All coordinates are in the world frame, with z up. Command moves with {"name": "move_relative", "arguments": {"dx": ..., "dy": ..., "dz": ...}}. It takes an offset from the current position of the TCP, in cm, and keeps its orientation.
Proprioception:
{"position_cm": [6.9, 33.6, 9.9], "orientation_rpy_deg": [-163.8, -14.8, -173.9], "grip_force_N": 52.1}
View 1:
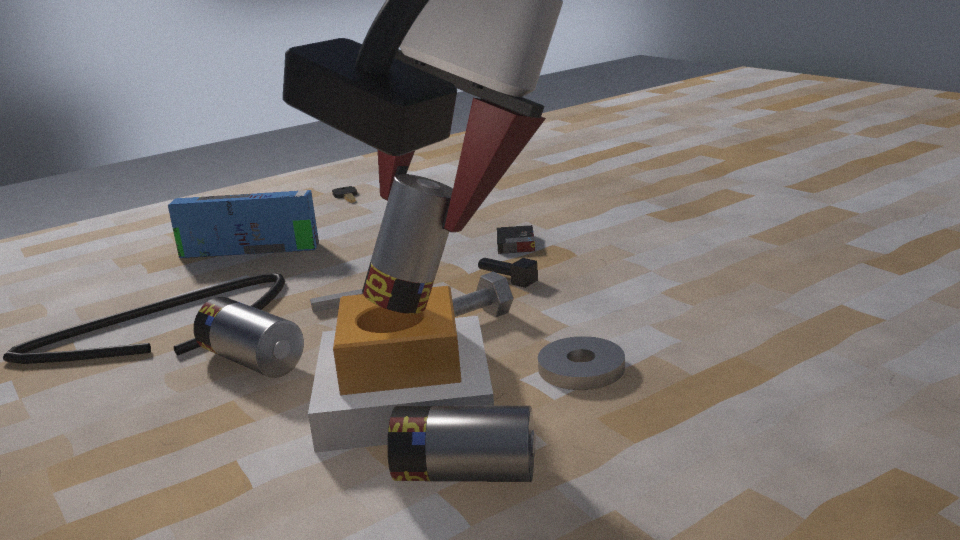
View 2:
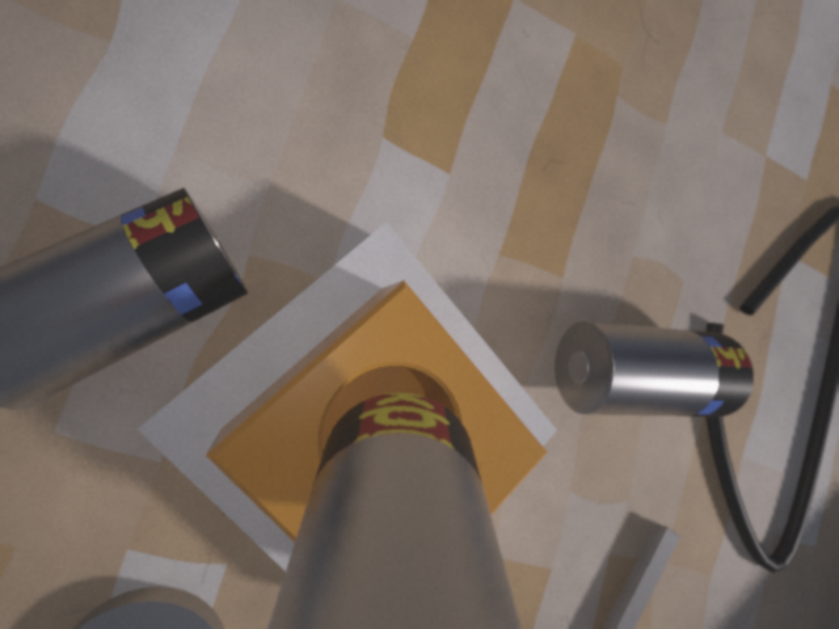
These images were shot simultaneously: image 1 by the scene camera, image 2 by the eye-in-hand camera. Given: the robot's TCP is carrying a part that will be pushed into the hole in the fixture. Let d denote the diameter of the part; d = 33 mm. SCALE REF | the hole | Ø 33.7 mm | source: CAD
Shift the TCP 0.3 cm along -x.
{"name": "move_relative", "arguments": {"dx": -0.3, "dy": 0.0, "dz": 0.0}}
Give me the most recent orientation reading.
[-163.8, -14.8, -173.9]
